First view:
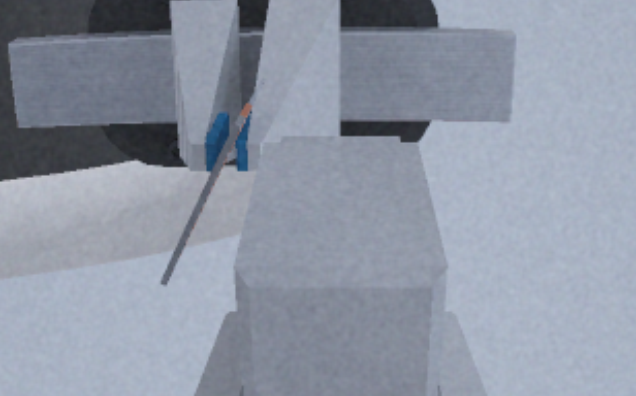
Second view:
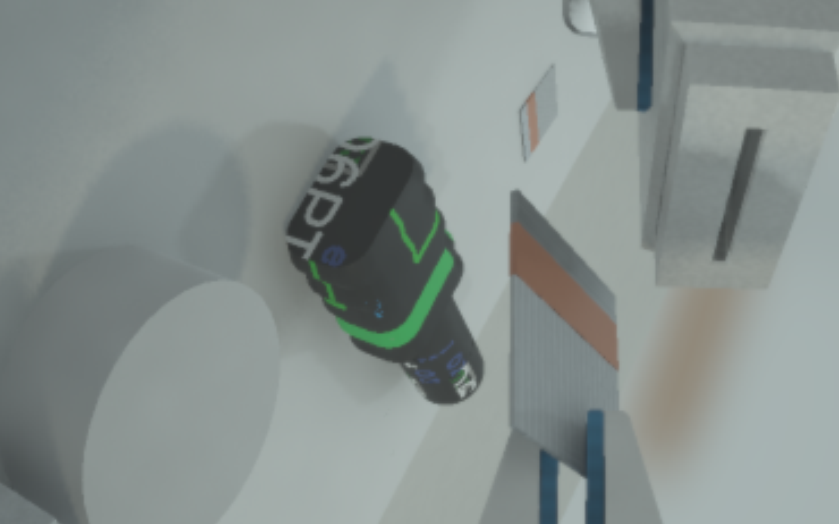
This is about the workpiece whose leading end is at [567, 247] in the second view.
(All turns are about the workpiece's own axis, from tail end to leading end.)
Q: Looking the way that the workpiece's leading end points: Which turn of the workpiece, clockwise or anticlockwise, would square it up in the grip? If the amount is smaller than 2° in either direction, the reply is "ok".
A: clockwise
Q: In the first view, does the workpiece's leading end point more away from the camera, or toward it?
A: toward
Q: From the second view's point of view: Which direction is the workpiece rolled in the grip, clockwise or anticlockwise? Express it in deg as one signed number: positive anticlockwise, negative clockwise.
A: 27
